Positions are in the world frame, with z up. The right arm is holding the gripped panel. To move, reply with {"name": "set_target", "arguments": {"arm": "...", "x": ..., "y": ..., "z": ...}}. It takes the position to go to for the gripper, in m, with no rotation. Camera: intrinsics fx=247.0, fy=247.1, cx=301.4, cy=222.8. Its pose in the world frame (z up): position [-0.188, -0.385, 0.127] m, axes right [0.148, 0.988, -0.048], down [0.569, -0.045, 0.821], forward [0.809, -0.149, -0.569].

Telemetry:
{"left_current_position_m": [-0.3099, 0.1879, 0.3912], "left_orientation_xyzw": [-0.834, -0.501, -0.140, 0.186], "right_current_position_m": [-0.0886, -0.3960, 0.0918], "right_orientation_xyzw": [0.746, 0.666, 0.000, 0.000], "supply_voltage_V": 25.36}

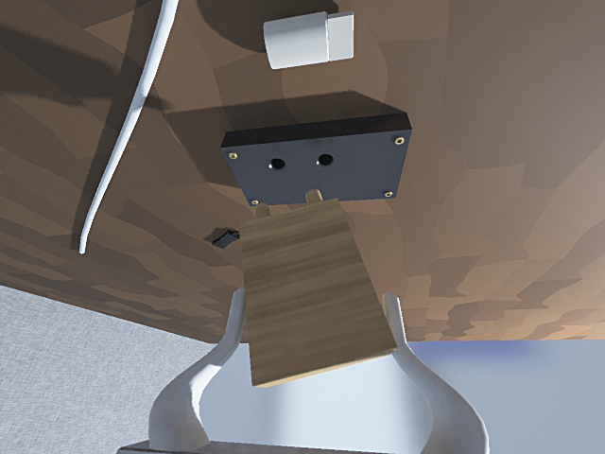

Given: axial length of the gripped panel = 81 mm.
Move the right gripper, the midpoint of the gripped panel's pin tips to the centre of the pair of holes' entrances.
{"name": "set_target", "arguments": {"arm": "right", "x": -0.0913, "y": -0.3893, "z": 0.0658}}
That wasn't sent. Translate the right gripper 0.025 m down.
{"name": "set_target", "arguments": {"arm": "right", "x": -0.0886, "y": -0.3960, "z": 0.0668}}
